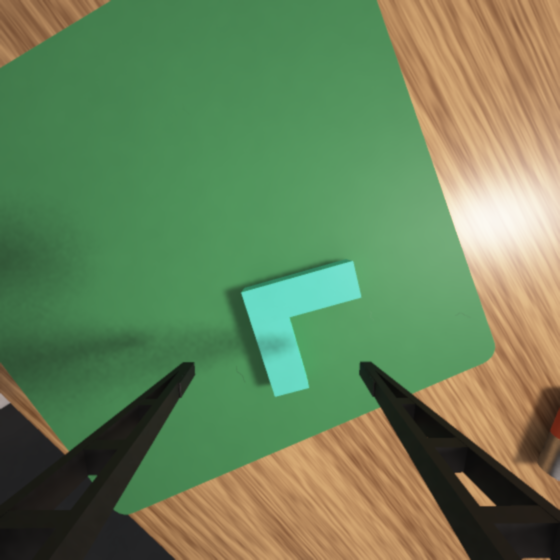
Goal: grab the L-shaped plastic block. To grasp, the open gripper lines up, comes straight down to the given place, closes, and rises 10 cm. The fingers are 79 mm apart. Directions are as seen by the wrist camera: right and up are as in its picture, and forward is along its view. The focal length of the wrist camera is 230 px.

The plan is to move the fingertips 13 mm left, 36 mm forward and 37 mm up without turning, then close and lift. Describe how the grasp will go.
A finger hits the L-shaped plastic block on the way in.

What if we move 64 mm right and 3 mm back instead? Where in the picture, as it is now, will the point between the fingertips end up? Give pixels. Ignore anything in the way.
(413, 370)

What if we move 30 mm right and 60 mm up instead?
(339, 243)

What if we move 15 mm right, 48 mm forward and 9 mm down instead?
(300, 354)

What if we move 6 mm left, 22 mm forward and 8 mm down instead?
(266, 366)

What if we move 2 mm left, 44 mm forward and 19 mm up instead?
(274, 315)

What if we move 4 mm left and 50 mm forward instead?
(272, 340)

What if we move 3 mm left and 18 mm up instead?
(272, 330)

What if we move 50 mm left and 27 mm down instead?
(174, 425)
